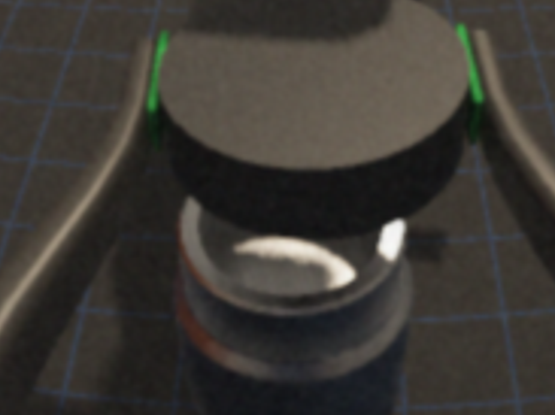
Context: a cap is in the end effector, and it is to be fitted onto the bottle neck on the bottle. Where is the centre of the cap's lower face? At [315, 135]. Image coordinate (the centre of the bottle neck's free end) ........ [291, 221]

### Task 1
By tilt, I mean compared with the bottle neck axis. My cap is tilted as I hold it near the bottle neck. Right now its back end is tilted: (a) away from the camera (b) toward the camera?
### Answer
a
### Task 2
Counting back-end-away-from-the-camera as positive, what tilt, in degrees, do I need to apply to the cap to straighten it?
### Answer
-4 degrees
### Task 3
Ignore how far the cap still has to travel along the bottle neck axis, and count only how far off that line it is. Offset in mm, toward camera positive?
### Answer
6.0 mm
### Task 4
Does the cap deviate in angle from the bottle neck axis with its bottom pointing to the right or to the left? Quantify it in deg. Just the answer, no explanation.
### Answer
right, 1°
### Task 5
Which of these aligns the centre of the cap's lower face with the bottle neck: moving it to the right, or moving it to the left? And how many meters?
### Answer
left, 0.0047 m
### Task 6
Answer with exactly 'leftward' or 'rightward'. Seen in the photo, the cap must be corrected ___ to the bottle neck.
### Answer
leftward
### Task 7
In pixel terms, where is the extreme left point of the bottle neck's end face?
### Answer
[181, 220]
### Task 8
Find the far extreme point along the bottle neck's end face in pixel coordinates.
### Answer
[291, 146]
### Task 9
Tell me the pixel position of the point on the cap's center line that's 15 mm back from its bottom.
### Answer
[313, 68]
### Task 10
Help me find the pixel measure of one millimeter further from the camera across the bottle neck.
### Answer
3.7
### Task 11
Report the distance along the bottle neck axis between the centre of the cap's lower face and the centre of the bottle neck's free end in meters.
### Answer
0.0315 m
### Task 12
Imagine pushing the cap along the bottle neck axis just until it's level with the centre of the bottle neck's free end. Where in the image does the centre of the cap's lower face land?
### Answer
[315, 244]
